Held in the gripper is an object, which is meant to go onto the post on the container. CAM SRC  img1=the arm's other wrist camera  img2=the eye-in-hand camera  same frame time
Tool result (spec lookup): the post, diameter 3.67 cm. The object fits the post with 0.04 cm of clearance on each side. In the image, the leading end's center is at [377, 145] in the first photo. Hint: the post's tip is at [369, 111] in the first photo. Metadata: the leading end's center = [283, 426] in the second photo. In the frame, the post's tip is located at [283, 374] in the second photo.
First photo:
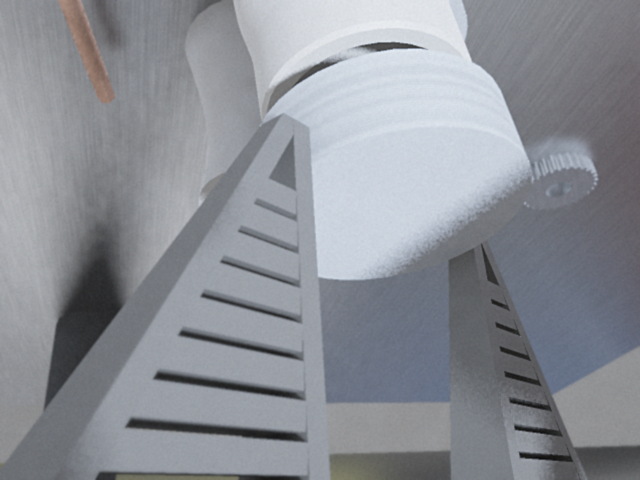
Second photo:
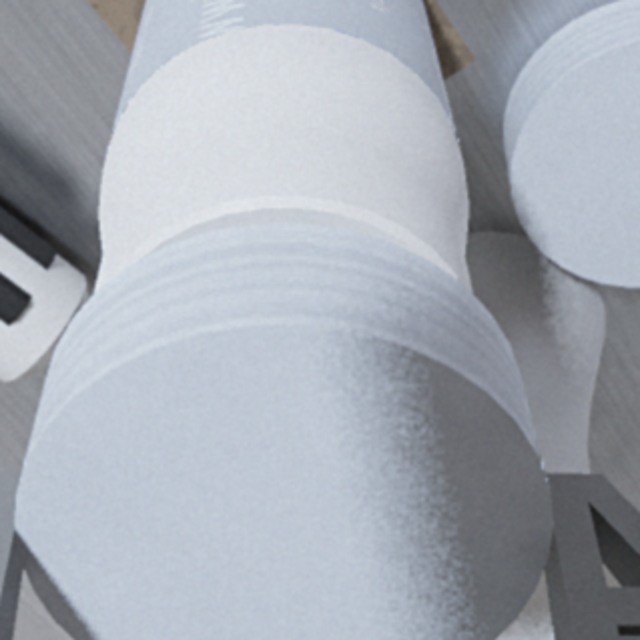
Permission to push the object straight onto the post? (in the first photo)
Yes. It's lined up and straight, so guide it straight on.
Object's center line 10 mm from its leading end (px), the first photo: [390, 195]
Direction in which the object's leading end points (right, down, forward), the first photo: [-0.15, -0.86, 0.49]
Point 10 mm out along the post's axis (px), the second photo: [283, 445]
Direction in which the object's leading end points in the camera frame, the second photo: [0.01, -0.57, 0.82]
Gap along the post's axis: 7 mm
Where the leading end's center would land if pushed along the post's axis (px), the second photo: [283, 375]
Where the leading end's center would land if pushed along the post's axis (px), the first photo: [369, 111]
